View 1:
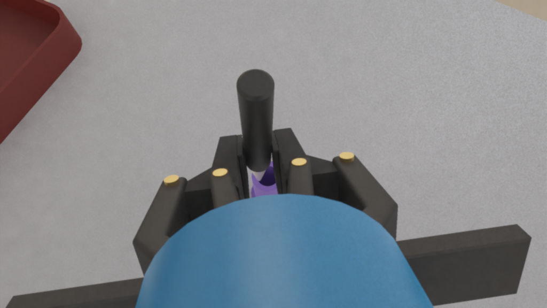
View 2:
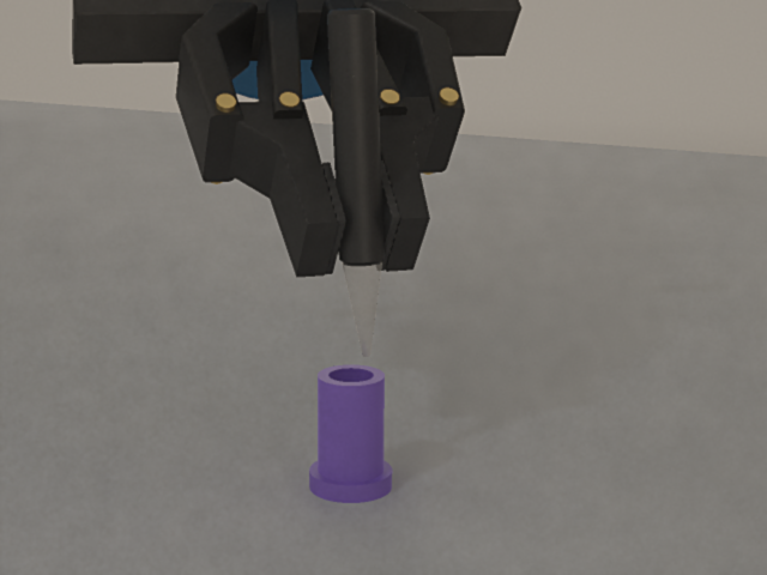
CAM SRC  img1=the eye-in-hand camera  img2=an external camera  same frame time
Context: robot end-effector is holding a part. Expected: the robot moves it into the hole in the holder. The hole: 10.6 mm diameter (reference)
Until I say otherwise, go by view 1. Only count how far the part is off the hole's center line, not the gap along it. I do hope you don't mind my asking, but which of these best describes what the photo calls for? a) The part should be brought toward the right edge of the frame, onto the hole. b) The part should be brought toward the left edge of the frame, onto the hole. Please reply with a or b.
a
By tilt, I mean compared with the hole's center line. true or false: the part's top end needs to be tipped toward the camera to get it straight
false
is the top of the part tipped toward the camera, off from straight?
yes
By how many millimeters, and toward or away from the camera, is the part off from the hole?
2 mm toward the camera.
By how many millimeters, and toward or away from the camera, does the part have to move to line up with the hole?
2 mm away from the camera.
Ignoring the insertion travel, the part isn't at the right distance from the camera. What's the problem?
It's too close to the camera.
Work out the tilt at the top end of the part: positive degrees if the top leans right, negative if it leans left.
+2°
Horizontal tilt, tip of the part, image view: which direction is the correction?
Right
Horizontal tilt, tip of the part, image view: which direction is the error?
Left
